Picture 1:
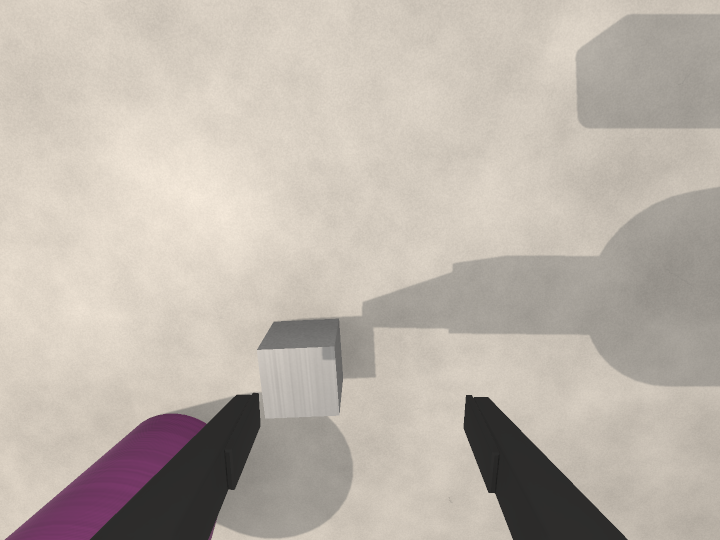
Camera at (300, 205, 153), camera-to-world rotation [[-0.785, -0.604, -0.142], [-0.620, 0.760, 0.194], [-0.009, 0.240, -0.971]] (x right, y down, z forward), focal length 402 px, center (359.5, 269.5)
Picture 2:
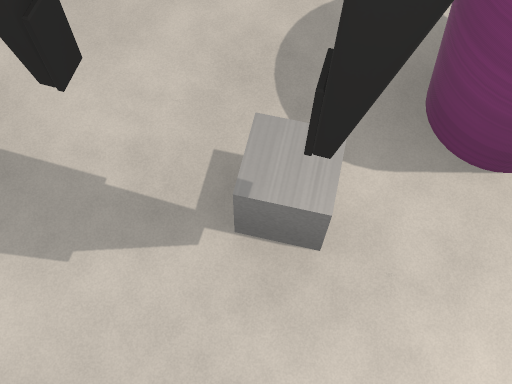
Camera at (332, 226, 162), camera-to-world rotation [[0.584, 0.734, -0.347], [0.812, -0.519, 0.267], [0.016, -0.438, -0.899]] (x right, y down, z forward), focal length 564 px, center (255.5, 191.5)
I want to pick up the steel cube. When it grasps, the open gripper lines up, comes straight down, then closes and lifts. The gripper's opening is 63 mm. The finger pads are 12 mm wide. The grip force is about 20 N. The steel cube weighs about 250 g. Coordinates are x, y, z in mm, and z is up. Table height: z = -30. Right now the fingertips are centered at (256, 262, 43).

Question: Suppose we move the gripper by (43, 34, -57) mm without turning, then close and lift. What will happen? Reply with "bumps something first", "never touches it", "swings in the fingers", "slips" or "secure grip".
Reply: bumps something first

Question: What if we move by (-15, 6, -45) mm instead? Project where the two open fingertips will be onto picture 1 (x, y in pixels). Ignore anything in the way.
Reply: (306, 378) and (454, 379)

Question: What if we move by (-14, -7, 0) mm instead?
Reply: (309, 418) and (512, 420)

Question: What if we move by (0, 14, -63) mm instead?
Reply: (276, 352) and (411, 353)

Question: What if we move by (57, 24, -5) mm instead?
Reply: (71, 350) and (272, 352)
